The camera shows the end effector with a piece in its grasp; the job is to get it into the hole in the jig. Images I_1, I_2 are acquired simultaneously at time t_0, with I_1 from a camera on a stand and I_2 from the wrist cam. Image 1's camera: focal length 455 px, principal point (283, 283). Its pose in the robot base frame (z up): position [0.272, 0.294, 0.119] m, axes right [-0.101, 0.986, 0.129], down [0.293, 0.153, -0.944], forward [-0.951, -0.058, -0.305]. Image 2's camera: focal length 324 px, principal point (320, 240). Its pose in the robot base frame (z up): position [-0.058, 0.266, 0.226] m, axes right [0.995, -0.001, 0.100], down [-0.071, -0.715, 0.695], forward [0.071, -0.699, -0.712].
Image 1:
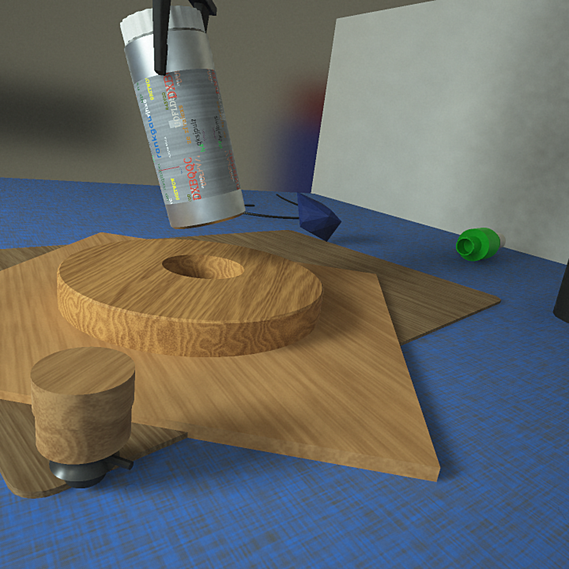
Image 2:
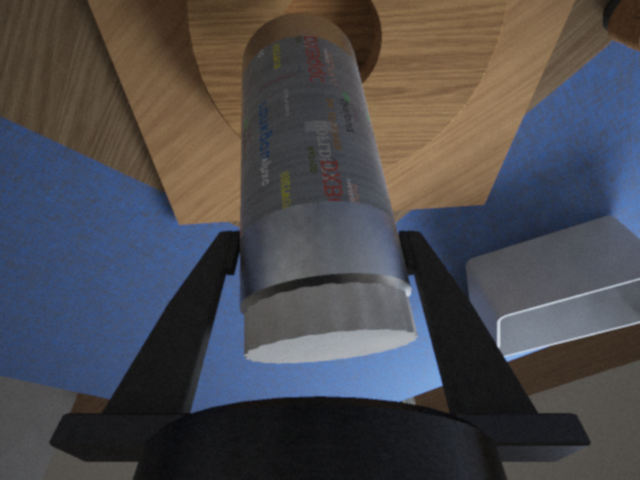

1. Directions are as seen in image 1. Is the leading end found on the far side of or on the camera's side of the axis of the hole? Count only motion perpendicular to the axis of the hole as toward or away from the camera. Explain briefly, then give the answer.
Image 1: leading end at (209, 220), hole at (203, 265)
Image 2: leading end at (299, 70), hole at (330, 45)
Let g be the gap along the axis, d the offset away from image 1's camera, and s the offset to the right in image 1
s ≈ 1.1 mm
In image 1 it looks 33.3 mm out along the axis: 0.96 g + 0.29 d = 33.3
In image 2 it looks -18.4 mm across the axis (right is positive): -0.97 d + 0.25 s = -18.4
Solving: g = 28.9 mm, d = 19.3 mm
Final answer: far side
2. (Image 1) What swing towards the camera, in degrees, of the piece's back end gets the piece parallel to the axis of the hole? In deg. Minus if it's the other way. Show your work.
If it were straight, the piece would be seen about 79° from end-on
It's seen about 83° from end-on
Its back end leans 83 - 79 = 4° away from the camera, so its leading end points towards the camera
Final answer: 4
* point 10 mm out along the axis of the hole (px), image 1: (205, 252)
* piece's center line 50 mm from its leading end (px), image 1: (192, 150)
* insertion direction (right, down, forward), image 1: [-0.13, 0.94, 0.30]
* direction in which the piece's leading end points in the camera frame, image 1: [0.19, 0.94, 0.28]
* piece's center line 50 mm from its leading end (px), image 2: (308, 147)
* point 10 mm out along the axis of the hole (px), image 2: (332, 50)
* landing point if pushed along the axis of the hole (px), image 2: (296, 53)
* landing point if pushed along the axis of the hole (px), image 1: (206, 258)
